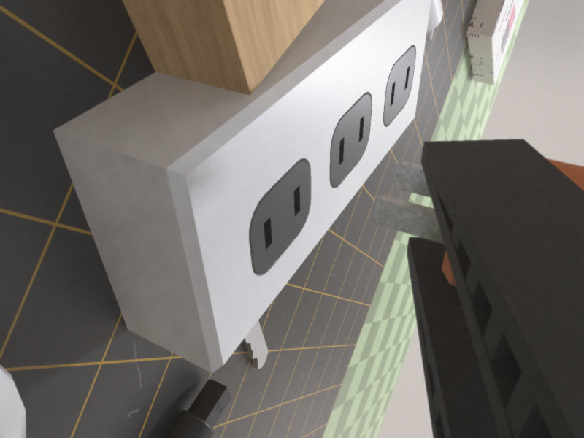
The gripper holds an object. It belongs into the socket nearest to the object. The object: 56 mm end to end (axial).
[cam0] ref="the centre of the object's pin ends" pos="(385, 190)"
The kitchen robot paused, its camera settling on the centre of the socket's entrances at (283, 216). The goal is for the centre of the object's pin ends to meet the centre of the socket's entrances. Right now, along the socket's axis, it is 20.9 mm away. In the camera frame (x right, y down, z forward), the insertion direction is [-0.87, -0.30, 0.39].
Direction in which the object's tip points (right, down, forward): [-0.90, -0.27, 0.35]
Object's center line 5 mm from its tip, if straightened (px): (409, 197)
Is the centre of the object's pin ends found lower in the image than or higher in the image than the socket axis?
Higher
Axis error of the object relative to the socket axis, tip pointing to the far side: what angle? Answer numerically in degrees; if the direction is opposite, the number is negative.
-3
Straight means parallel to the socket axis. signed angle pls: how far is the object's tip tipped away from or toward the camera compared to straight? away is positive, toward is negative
-3°
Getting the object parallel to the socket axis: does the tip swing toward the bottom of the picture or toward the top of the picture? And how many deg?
2 degrees up
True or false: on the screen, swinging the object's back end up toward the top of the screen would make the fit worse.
True
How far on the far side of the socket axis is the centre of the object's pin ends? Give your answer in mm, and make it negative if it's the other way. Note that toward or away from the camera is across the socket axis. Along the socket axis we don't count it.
-3
